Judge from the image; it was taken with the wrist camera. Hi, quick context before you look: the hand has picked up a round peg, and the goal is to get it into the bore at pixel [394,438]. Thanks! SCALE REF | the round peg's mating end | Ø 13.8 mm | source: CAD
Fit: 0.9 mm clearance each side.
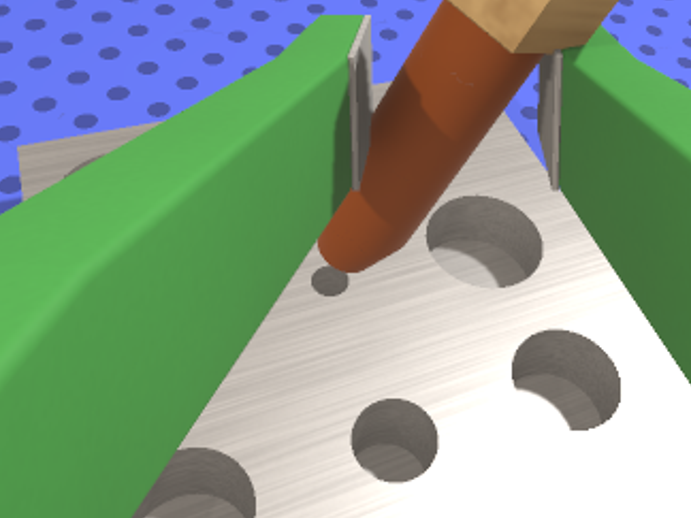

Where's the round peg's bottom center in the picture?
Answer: [345, 246]
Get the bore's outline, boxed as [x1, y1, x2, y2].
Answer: [351, 398, 438, 482]
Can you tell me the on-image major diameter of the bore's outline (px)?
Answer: 88 px
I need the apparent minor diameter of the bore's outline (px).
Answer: 83 px
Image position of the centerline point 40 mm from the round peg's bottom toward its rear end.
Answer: [473, 57]
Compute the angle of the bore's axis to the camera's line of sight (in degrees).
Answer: 30°
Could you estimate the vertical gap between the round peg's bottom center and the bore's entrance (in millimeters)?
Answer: 49 mm
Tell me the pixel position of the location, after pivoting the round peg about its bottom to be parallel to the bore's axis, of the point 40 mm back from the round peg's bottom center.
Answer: [371, 25]
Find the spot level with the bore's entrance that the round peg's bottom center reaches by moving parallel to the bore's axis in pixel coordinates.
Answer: [323, 431]
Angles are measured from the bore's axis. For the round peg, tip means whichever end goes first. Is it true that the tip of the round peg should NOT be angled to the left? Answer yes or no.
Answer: yes
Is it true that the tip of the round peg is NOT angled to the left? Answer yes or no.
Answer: no
